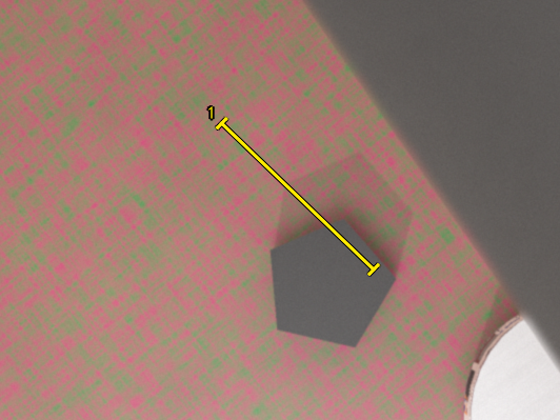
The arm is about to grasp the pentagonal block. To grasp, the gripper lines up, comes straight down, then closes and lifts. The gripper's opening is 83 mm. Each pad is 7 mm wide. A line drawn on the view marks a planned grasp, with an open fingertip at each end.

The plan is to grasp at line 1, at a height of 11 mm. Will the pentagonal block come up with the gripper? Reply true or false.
false
